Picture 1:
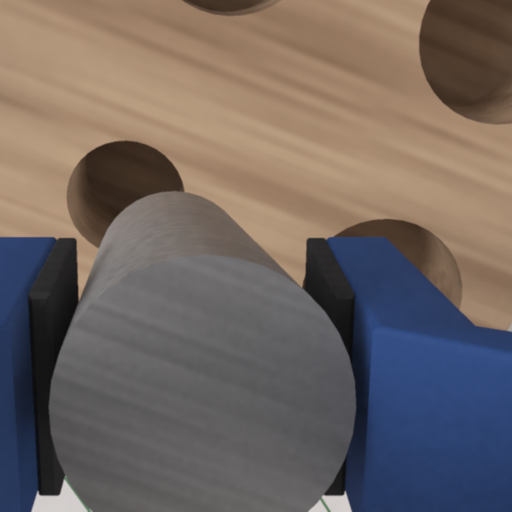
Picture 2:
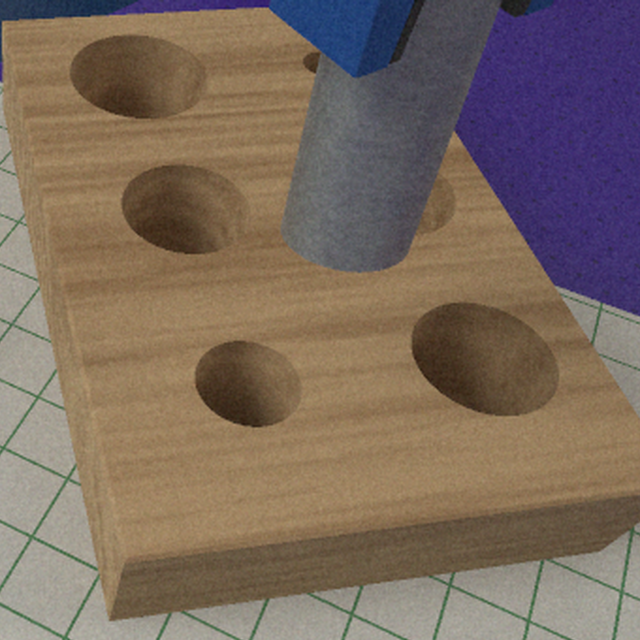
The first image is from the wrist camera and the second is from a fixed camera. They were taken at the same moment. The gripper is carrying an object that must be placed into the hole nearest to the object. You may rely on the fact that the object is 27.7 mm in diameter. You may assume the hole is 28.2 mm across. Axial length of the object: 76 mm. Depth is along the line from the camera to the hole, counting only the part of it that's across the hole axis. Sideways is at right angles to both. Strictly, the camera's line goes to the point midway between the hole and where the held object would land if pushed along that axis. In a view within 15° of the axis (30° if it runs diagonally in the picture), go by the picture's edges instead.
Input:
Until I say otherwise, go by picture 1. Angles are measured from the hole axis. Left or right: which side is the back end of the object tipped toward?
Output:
Right

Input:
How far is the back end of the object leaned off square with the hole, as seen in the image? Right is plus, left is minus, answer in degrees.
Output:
3°

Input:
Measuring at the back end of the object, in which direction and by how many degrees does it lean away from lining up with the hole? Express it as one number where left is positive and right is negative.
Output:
-3°

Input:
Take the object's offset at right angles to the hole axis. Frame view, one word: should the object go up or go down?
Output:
up

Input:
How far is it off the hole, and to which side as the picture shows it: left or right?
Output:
12.3 mm to the right

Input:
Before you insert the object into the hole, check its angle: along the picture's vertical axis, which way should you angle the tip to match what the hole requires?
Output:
Up

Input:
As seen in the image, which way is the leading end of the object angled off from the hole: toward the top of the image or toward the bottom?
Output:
bottom
